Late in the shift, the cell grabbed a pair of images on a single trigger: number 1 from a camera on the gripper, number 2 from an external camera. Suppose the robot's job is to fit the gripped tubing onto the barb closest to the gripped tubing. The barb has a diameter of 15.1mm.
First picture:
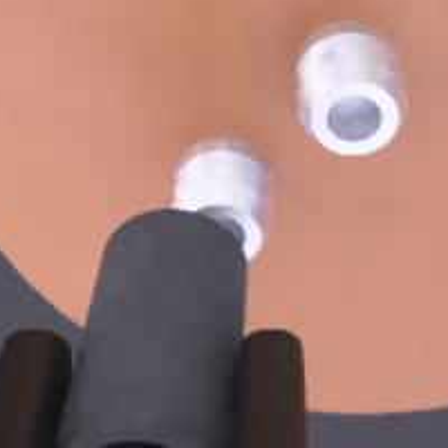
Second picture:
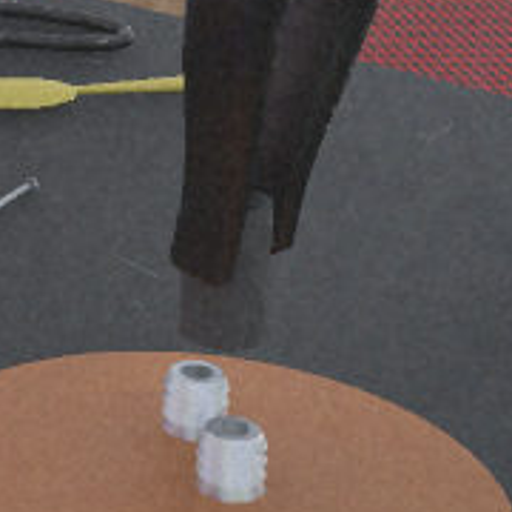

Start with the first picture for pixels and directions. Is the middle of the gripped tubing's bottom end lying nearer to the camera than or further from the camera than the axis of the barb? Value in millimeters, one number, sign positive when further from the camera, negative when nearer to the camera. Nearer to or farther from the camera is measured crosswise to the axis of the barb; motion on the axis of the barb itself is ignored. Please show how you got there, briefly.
The first picture: leading end at [175, 264], barb at [219, 237]
The second picture: leading end at [221, 333], barb at [196, 371]
Let g be the gap along the axis, d the offset away from the first picture's camera, and s the offset to the right in the first picture
s ≈ -5.7 mm
In the first picture it looks 3.8 mm out along the axis: 0.67 g + 0.74 d + 0.02 s = 3.8
In the second picture it looks 5.0 mm across the axis (right is positive): -0.81 d - 0.59 s = 5.0
Solving: g = 8.1 mm, d = -2.0 mm
=> -2.0
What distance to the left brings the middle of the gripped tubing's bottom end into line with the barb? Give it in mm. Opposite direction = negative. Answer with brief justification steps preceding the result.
Leading end at [175, 264], barb at [219, 237]
Gap along the axis ≈ 8.0 mm
Pushed straight on, it lands at [180, 222]
Its miss has a component of 40.6 px to the left
Scale that way ≈ 7.06 px/mm
Offset = 40.6 / 7.06 = 5.8 mm
=> -5.8
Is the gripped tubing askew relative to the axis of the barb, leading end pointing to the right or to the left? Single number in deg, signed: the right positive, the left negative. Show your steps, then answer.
Leading end at [175, 264]
20 mm back along its center line: [155, 394]
If it were straight, that would be at [159, 393]
The difference has a component of 4.1 px to the left
At about 8.77 px/mm, that's 4.1 / 8.77 = 0.5 mm
Its tail end leans asin(0.5 / 20) = 1° that way, so its leading end points to the right
=> 1
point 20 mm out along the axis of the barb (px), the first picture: [212, 352]
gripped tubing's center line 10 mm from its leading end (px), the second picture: [223, 291]
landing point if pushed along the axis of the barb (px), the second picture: [219, 367]
